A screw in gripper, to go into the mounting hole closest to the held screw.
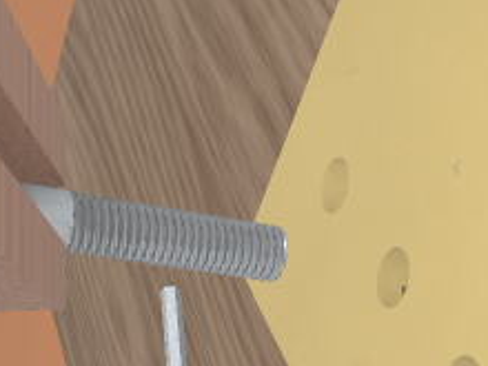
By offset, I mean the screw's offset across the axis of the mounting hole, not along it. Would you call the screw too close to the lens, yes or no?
Yes

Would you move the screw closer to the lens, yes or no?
No
